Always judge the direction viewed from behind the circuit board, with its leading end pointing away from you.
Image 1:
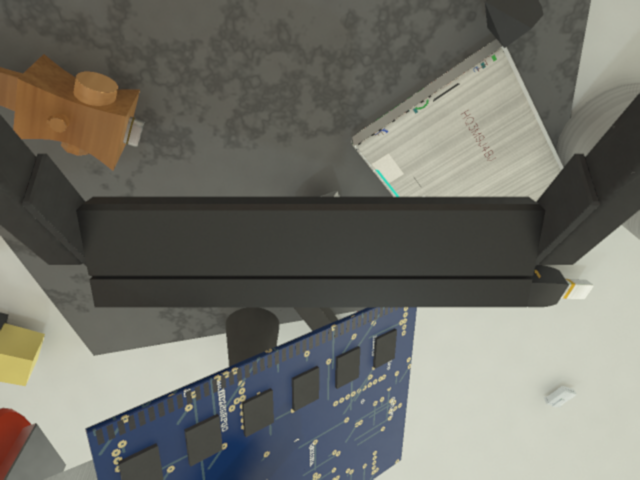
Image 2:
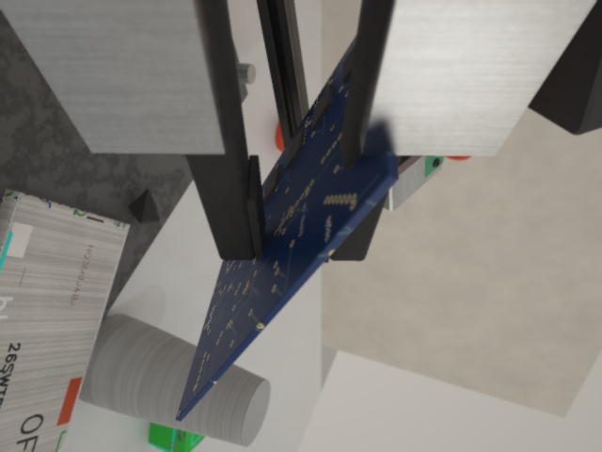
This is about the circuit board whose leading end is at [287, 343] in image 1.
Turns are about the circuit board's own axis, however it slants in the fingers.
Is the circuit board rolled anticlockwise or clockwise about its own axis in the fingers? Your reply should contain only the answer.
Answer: clockwise
